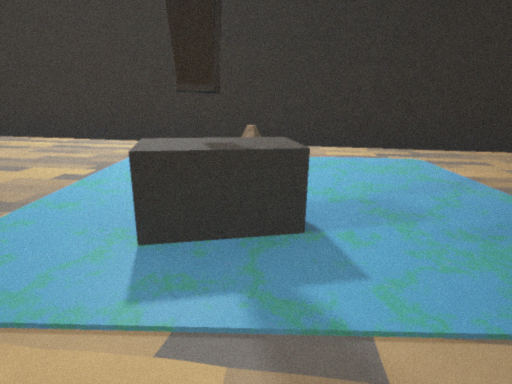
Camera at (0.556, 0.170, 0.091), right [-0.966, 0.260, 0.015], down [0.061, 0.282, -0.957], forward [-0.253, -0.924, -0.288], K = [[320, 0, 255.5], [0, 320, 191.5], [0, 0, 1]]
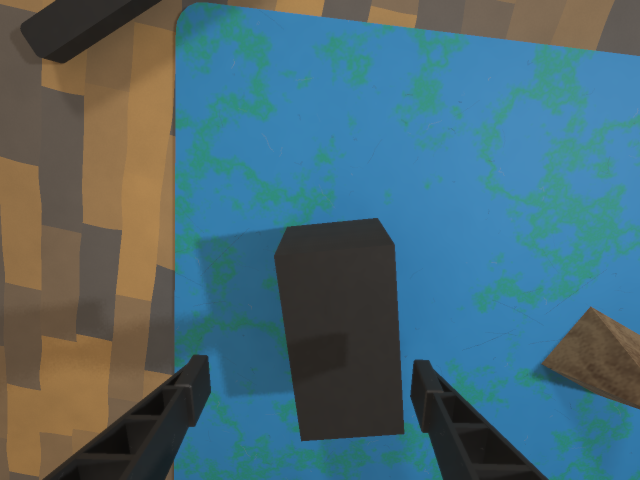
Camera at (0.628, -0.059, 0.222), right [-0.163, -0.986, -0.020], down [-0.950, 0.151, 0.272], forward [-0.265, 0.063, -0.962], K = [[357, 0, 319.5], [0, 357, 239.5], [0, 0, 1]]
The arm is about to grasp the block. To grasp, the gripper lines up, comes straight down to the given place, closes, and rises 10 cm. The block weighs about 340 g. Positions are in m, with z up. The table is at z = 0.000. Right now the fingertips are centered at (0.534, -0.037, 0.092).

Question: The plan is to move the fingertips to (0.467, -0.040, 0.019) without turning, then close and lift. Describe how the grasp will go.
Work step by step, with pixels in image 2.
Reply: Open fingertips: (273, 388) and (400, 391)
Their height above the table: 0.019 m
Way in: clear.
The fingers overlap it by 0.040 m from their tips.
Width at the pads: 0.057 m
Once gripped, the pads press on it head-on.
Weight: about 340 g
Center of mass: (341, 323), 0.054 m horizontally from the middle of where it's gripped
The pads can hold that.
Answer: It's held firmly, and lifts cleanly.

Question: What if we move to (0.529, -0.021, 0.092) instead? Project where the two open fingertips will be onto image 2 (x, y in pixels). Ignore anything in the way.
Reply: (178, 387) and (376, 392)

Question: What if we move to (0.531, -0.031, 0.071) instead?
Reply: (214, 353) and (390, 357)

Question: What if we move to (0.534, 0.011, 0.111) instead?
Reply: (74, 420) and (297, 426)

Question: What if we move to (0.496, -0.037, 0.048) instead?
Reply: (250, 381) and (400, 384)

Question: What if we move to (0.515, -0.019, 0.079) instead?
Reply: (193, 394) and (371, 398)

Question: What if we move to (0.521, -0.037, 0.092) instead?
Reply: (217, 399) and (414, 403)
